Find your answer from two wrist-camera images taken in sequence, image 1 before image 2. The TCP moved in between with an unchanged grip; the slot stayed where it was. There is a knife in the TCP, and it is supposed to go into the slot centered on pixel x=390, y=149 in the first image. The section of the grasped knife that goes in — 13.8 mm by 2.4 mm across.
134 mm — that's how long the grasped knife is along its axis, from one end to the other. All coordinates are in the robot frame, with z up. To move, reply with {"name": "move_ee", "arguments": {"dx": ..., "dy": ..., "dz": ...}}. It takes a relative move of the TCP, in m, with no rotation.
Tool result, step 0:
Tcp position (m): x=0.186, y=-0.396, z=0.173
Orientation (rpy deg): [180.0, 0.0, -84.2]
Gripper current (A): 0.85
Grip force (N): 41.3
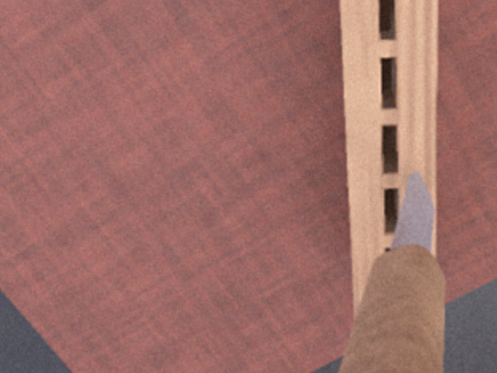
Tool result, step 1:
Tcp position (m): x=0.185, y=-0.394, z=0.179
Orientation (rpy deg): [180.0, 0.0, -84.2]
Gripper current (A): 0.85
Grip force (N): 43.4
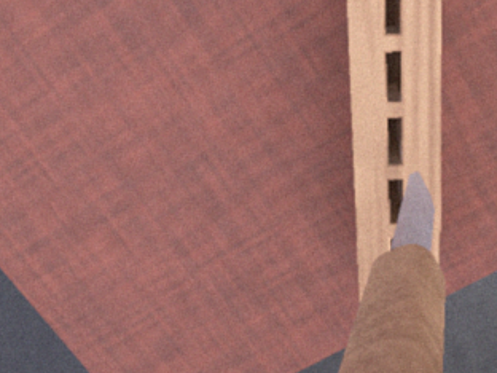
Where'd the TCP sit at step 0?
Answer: x=0.186, y=-0.396, z=0.173
